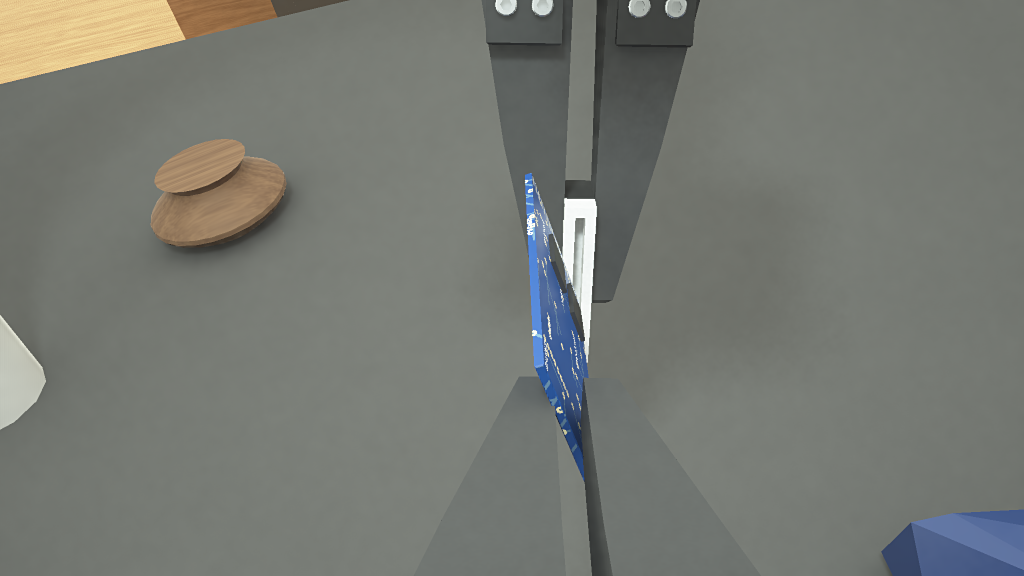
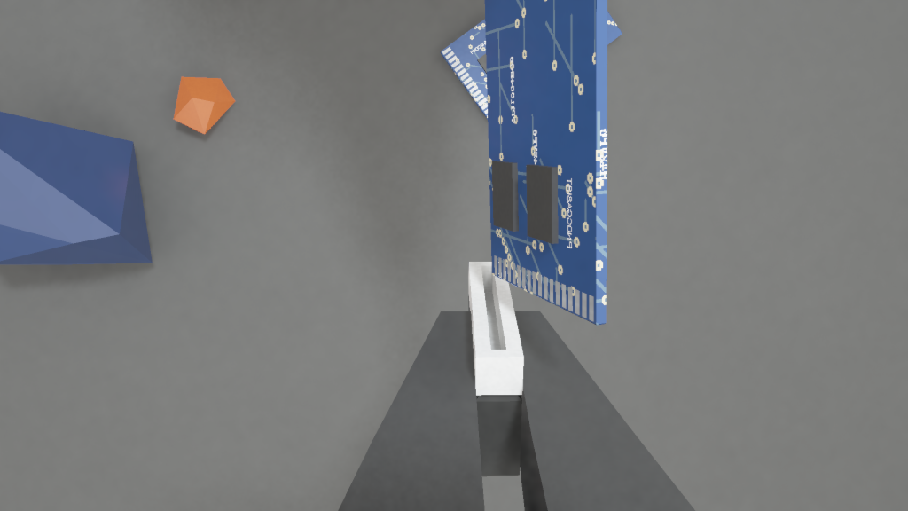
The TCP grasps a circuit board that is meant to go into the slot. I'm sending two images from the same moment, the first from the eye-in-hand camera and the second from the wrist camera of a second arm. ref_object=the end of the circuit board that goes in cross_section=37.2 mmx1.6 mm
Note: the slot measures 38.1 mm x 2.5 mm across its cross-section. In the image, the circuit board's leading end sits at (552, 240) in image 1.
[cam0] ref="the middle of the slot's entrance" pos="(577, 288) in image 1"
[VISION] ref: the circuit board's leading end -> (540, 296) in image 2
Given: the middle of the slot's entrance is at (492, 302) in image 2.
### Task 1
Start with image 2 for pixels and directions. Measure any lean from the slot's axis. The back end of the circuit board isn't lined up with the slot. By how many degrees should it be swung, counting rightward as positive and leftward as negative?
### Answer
+3°

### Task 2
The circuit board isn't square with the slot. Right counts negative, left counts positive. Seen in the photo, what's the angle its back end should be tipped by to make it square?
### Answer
-3°

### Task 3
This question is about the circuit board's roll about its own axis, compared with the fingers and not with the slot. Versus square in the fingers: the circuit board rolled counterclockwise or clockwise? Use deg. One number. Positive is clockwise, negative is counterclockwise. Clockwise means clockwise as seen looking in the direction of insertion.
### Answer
-20

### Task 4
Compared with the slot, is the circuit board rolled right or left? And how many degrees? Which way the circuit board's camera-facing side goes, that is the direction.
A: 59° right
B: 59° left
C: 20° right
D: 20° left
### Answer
C

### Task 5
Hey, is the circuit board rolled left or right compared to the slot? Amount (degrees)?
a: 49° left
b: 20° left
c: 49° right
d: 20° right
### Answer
d

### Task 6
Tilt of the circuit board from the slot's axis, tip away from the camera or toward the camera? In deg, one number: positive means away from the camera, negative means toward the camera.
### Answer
-9

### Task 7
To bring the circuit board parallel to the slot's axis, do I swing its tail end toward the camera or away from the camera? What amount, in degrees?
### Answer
9° toward

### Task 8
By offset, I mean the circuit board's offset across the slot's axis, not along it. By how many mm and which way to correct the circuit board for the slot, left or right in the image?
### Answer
8.5 mm left

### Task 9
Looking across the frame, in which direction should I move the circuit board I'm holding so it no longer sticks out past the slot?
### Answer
To the left.

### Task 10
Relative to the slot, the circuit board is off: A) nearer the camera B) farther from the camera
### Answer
A

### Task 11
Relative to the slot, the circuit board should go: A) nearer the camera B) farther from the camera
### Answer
B
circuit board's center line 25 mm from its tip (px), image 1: (558, 301)
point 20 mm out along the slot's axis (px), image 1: (581, 324)
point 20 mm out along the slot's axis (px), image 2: (494, 199)
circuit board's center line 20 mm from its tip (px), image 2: (539, 173)
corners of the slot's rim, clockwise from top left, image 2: (481, 265), (492, 265), (506, 349), (491, 349)
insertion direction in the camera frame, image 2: [0.00, 0.94, 0.35]
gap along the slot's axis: 8.3 mm
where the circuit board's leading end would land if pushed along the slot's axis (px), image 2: (538, 341)
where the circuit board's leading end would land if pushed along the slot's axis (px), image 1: (552, 227)
